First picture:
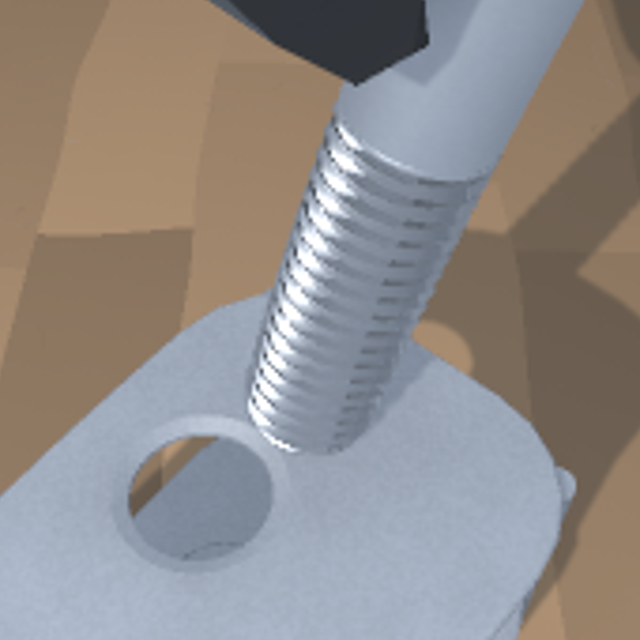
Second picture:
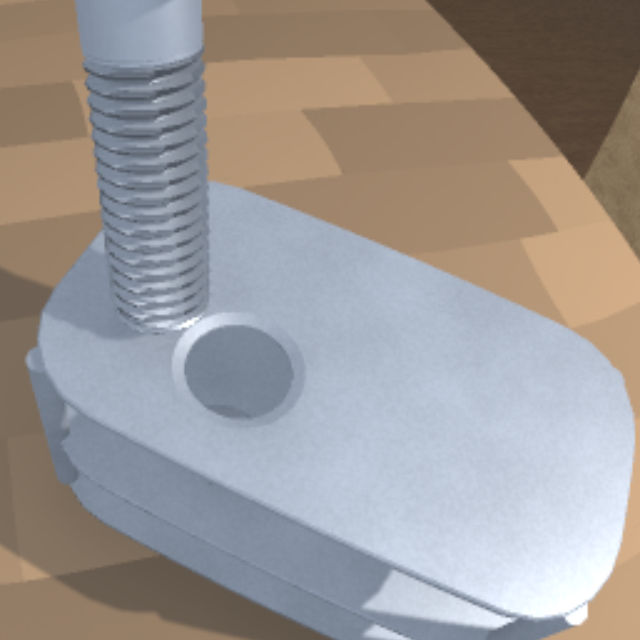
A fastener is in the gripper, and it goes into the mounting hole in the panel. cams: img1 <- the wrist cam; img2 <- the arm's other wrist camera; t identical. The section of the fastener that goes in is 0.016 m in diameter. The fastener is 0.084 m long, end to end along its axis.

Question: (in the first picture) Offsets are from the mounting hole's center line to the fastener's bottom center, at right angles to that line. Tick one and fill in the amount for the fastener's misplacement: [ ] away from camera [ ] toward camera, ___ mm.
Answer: Away from camera, 8.6 mm

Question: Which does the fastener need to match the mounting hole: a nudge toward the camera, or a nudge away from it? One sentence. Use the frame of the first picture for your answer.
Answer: It needs a nudge toward the camera.

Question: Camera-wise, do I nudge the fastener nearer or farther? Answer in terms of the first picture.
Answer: nearer

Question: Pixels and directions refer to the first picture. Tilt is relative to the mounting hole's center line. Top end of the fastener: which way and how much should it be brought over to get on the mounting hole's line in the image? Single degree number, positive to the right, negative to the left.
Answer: -13°

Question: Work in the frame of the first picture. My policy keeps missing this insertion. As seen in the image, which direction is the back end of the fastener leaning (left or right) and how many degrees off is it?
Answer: Right, 13 degrees

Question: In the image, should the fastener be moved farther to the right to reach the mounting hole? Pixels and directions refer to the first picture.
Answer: No

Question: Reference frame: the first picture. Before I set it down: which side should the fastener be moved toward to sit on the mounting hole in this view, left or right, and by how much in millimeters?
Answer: Left, 13.6 millimeters

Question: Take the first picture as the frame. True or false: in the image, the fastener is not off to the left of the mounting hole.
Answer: True
